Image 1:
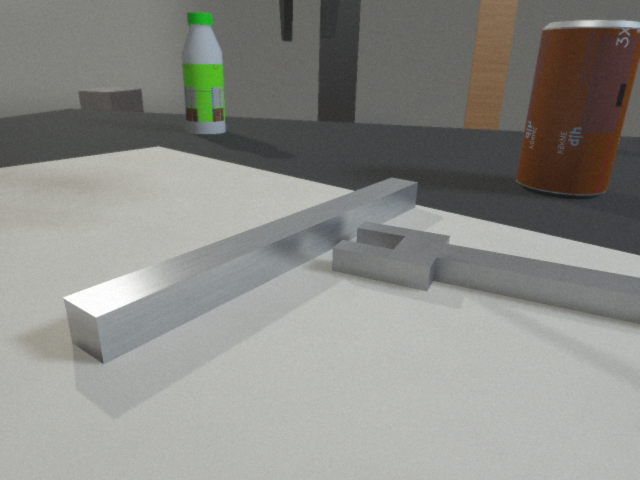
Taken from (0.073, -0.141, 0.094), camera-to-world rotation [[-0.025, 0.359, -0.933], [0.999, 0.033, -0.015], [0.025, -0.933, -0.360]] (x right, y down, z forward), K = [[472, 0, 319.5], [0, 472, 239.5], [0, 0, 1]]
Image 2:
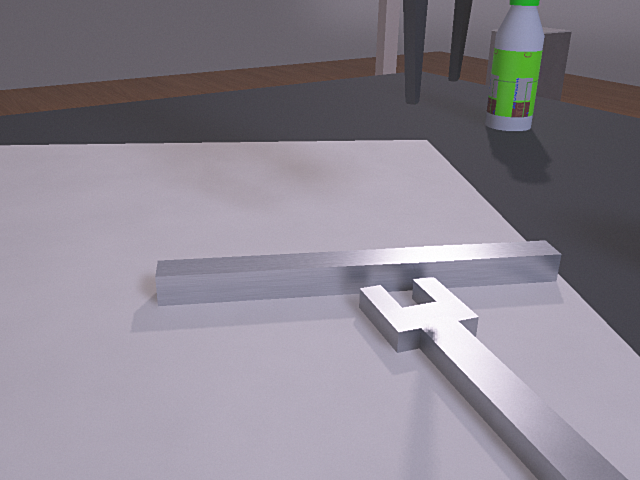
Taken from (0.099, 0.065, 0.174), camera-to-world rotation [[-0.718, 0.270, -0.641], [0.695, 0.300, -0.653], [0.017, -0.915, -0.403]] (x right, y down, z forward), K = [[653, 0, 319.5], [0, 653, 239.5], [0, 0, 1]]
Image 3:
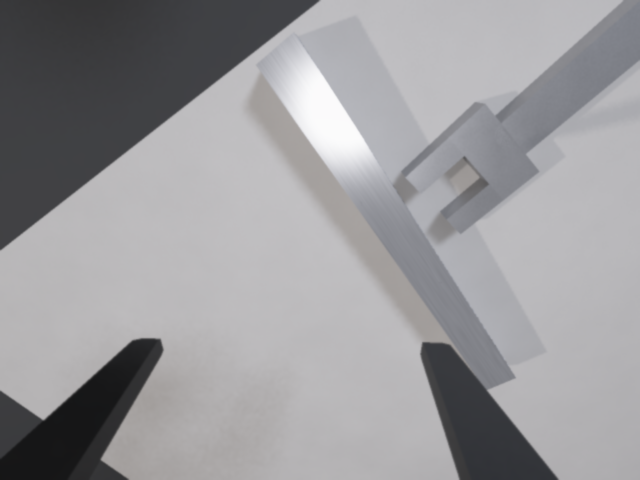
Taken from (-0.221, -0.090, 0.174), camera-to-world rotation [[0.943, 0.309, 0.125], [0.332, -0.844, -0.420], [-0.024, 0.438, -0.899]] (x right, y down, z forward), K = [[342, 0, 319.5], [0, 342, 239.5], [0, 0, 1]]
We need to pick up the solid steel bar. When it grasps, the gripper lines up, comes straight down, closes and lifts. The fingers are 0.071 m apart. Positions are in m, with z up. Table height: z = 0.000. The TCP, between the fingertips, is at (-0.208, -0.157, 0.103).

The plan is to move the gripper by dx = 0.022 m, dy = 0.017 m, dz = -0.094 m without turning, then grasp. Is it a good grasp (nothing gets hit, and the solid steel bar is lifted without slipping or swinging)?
No

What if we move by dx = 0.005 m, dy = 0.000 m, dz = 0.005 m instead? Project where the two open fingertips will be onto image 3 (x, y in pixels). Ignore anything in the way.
(174, 361) and (443, 366)

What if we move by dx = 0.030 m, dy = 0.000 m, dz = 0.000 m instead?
(266, 372) and (517, 376)

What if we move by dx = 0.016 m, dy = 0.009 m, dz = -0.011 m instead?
(234, 310) and (473, 313)
